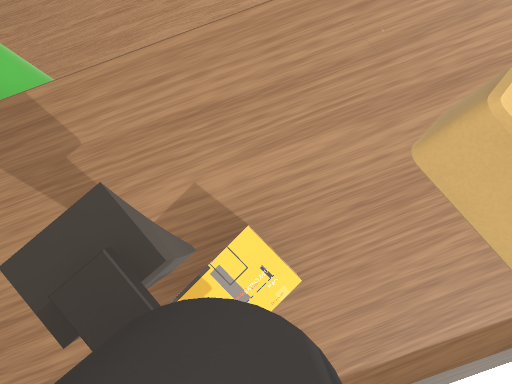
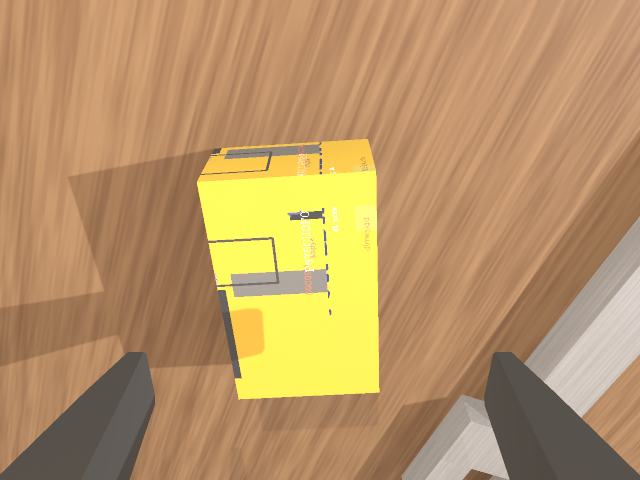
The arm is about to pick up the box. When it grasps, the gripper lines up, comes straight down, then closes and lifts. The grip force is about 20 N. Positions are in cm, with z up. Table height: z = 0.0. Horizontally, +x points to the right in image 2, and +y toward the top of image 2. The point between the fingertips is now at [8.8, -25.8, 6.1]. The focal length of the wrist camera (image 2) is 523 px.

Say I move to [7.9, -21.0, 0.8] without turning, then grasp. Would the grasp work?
No.

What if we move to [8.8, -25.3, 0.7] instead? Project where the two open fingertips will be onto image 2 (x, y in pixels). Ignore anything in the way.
[195, 245] and [444, 246]

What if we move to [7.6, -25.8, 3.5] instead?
[135, 309] and [421, 309]

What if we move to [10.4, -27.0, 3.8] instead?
[234, 348] and [514, 348]

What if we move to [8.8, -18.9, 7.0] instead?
[70, 98] and [568, 98]
